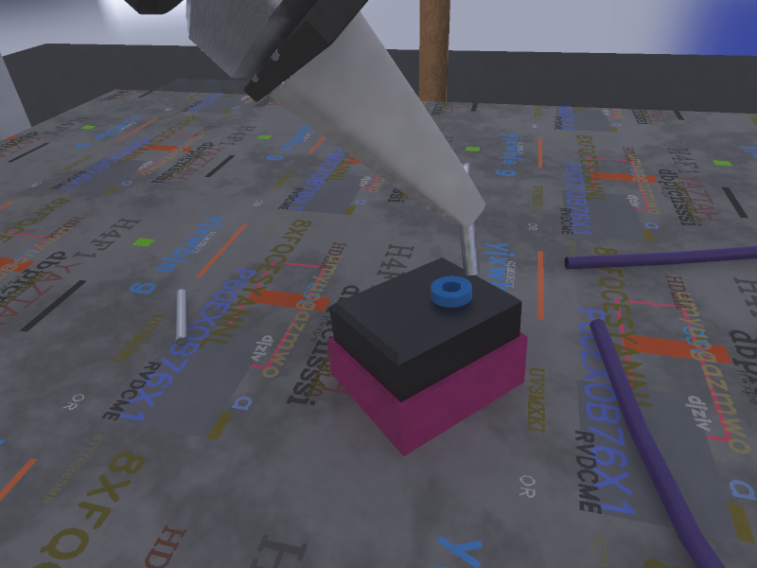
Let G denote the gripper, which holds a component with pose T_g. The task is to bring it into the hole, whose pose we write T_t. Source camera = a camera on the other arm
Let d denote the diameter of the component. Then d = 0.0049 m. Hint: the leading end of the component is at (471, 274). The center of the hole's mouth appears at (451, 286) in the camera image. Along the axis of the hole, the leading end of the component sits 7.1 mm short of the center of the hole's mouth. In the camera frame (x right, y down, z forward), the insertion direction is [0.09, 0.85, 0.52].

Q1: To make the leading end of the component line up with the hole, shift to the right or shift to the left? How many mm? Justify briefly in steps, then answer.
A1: Tip at (471, 274), hole at (451, 286)
Gap along the axis ≈ 7.1 mm
Pushed straight in, it lands at (471, 294)
Its miss has a component of 20.4 px to the right
Scale that way ≈ 3.16 px/mm
Offset = 20.4 / 3.16 = 6.5 mm
Answer: left, 6.5 mm
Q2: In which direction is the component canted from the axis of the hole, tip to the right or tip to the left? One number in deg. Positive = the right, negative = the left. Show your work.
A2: Tip at (471, 274)
10 mm back along its center line: (468, 243)
If it were straight, that would be at (472, 245)
The difference has a component of 3.1 px to the left
At about 3.36 px/mm, that's 3.1 / 3.36 = 0.9 mm
Its tail end leans asin(0.9 / 10) = 5° that way, so its tip points to the right
Answer: +5
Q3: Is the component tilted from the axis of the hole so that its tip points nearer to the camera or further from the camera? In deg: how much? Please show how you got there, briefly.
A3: If it were straight, the component would be seen about 59° from end-on
It's seen about 74° from end-on
Its tail end leans 74 - 59 = 15° further from the camera, so its tip points nearer to the camera
Answer: nearer, 15°
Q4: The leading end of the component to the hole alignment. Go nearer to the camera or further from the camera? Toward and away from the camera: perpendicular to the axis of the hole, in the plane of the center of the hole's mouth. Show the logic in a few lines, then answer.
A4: Tip at (471, 274), hole at (451, 286)
Gap along the axis ≈ 7.1 mm
Pushed straight in, it lands at (471, 294)
Its miss has a component of 7.8 px nearer to the camera
Scale that way ≈ 1.66 px/mm
Offset = 7.8 / 1.66 = 4.7 mm
Answer: further
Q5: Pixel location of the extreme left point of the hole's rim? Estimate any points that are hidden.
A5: (441, 286)
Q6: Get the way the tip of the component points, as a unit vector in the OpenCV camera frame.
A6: [0.14, 0.95, 0.27]
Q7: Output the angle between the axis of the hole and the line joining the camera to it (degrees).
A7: 58°
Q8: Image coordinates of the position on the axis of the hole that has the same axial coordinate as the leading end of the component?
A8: (450, 267)
